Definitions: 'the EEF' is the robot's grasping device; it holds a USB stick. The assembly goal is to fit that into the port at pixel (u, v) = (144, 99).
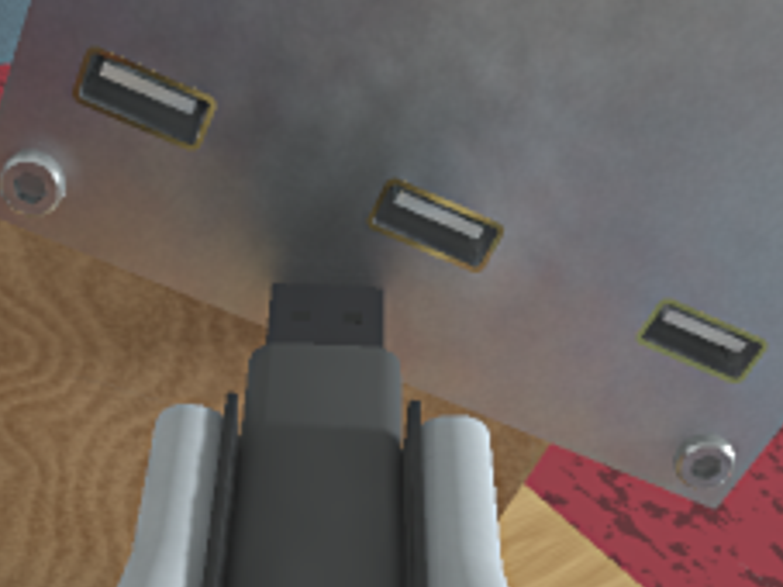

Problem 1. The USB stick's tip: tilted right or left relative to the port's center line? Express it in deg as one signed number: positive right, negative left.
-2

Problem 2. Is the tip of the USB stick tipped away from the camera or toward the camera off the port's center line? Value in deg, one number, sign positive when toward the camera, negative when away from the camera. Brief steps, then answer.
If it were straight, the USB stick would be seen about 27° from end-on
It's seen about 37° from end-on
Its rear end leans 37 - 27 = 10° away from the camera, so its tip points toward the camera
So: 10

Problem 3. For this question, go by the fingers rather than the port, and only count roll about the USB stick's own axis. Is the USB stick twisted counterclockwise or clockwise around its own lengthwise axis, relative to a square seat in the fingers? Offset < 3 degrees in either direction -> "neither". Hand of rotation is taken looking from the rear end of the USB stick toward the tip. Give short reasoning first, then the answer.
Across its tip, its midline runs from [271, 299] to [383, 303]
Square in the fingers, that would run from [271, 299] to [383, 303]
So it's rolled about 0°
So: neither

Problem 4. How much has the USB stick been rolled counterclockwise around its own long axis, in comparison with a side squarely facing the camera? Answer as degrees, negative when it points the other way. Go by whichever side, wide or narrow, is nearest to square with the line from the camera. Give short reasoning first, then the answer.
Across its tip, its midline runs from [271, 299] to [383, 303]
Square to the camera, that would run from [271, 299] to [383, 303]
So it's rolled about 0°
So: 0

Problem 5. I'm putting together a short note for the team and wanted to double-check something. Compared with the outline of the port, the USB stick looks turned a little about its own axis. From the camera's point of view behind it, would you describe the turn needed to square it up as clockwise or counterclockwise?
Clockwise

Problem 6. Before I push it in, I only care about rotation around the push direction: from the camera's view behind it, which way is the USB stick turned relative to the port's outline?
Counterclockwise

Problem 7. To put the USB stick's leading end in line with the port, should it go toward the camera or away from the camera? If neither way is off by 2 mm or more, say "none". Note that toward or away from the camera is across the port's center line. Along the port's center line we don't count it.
Toward

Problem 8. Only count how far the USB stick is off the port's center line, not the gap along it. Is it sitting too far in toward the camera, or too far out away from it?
Too far out away from it

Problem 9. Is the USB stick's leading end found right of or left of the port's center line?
Right
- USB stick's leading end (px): [327, 301]
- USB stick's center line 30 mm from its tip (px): [318, 502]
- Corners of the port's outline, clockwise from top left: [92, 50], [211, 102], [193, 146], [77, 96]
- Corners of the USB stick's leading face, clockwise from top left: [271, 282], [385, 286], [382, 320], [271, 316]
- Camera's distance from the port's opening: 13.0 cm
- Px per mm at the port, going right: 10.3
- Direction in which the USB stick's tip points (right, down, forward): [0.06, -0.70, 0.71]
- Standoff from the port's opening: 0.5 mm
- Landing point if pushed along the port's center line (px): [327, 299]
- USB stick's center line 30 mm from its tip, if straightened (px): [320, 458]
